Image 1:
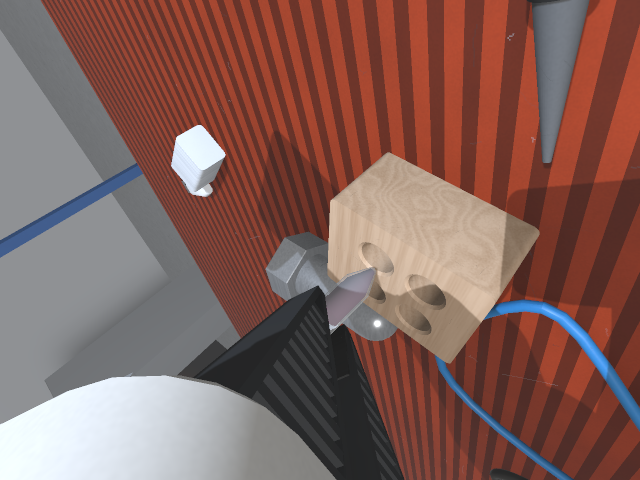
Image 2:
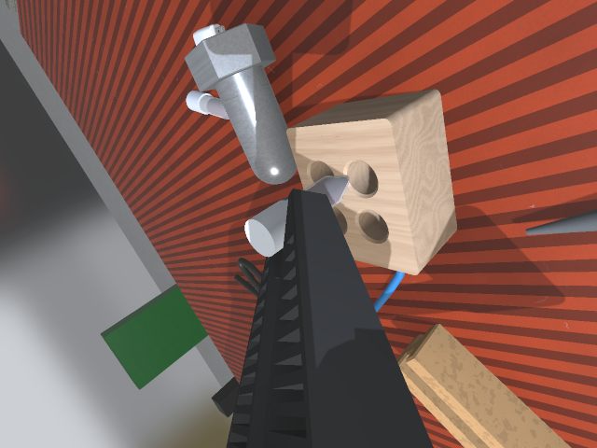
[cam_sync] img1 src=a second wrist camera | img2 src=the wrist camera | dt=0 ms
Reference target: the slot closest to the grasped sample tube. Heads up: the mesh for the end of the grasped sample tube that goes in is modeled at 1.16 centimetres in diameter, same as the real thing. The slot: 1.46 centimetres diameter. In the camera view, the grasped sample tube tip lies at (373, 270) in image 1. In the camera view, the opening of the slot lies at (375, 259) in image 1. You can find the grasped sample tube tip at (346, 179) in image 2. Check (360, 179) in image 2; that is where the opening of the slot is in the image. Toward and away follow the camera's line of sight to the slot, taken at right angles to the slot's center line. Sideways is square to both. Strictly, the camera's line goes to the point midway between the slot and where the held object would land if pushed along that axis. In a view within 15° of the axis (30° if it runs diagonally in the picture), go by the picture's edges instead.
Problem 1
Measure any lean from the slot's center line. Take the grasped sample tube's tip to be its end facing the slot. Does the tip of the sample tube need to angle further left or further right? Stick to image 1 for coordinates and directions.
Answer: Further left
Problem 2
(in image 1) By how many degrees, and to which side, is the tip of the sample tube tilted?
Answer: 3° to the right
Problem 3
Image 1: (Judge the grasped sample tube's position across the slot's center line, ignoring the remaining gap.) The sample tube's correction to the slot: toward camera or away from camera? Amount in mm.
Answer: Toward camera, 6 mm.
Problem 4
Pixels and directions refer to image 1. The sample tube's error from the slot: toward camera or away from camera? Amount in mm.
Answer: Away from camera, 6 mm.
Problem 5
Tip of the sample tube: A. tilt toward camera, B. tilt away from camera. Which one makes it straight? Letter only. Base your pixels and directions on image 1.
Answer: A
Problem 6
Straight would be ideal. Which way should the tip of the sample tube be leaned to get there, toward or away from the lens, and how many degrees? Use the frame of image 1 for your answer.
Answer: Toward the lens, 2°
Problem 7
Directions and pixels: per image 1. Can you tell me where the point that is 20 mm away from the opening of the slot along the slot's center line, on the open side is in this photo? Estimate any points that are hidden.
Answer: (342, 294)
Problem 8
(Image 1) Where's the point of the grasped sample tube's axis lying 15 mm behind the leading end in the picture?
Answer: (349, 293)
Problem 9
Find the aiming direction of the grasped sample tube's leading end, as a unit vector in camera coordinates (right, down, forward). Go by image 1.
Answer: [0.68, -0.54, 0.51]
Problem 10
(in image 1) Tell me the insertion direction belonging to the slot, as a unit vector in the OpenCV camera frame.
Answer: [0.65, -0.59, 0.48]
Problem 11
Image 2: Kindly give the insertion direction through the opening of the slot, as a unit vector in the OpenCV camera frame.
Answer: [0.68, -0.47, 0.55]
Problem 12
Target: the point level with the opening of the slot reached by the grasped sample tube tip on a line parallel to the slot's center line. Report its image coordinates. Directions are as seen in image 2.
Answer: (347, 179)
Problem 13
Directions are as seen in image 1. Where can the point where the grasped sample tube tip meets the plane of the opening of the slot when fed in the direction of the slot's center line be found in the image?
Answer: (373, 269)
